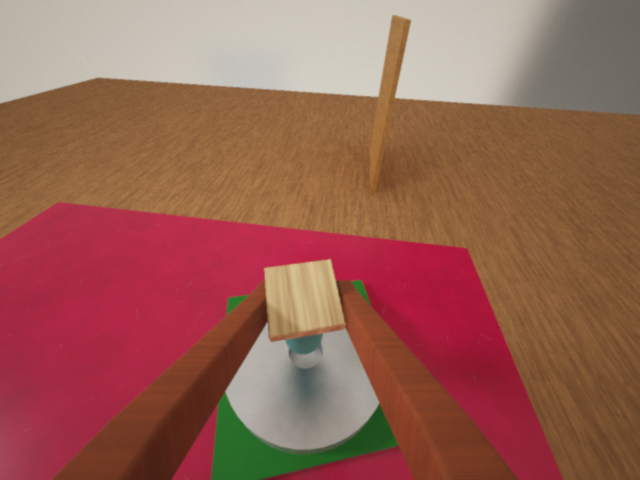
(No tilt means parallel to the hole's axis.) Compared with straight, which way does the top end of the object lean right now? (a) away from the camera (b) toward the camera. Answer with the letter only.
b
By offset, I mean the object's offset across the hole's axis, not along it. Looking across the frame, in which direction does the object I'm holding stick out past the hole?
To the left.
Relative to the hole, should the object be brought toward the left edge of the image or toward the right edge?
It should be brought toward the right edge.
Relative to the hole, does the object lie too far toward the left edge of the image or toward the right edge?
It lies too far toward the left edge.
